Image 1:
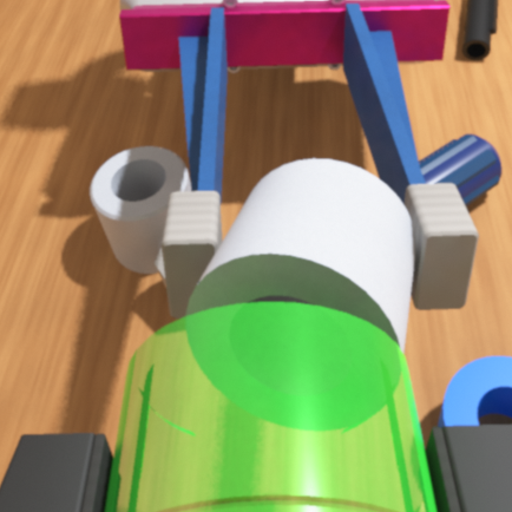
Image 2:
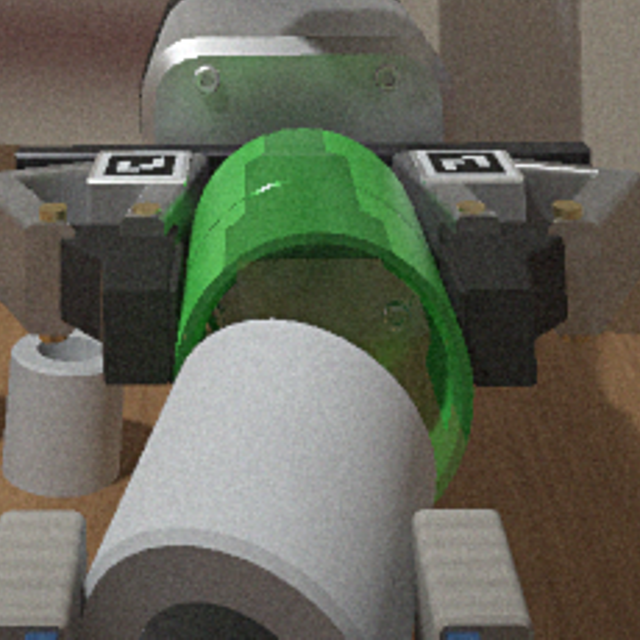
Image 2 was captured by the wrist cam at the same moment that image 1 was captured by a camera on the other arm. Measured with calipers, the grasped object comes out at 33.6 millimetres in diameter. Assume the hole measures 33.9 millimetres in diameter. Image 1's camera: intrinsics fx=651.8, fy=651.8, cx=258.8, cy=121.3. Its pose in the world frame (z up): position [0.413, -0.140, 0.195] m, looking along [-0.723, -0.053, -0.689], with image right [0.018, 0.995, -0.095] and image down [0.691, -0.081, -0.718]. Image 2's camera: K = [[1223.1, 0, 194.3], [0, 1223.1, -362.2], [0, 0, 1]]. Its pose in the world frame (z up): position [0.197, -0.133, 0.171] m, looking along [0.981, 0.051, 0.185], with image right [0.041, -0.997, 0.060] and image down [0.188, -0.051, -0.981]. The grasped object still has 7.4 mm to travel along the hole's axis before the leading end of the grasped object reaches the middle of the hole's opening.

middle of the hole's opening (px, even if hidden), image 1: (267, 384)
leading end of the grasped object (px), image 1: (289, 347)
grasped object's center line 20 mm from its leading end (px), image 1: (315, 269)
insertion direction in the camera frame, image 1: [0.01, 0.64, -0.77]
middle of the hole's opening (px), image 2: (322, 389)
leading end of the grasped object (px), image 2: (299, 443)
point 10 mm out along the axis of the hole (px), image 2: (327, 429)
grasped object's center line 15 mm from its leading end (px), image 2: (268, 547)
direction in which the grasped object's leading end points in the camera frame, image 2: [0.32, -0.16, 0.93]
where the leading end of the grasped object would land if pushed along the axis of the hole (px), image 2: (297, 413)
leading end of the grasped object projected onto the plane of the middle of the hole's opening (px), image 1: (291, 394)
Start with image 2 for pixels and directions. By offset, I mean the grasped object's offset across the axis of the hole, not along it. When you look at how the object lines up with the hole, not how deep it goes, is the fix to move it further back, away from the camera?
No
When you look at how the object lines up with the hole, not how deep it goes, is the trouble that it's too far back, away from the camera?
Yes
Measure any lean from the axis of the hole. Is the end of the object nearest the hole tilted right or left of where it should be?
right
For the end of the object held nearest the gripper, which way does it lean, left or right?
left
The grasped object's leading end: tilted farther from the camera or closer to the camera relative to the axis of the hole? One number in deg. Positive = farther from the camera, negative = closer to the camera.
-15
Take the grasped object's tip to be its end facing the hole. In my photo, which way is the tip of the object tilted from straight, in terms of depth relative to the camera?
Toward the camera
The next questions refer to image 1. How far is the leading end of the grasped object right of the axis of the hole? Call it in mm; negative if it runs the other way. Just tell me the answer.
3.3
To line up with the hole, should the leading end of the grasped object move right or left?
left
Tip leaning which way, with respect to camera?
Toward the camera.
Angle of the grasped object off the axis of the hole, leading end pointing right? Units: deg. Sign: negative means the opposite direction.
-16
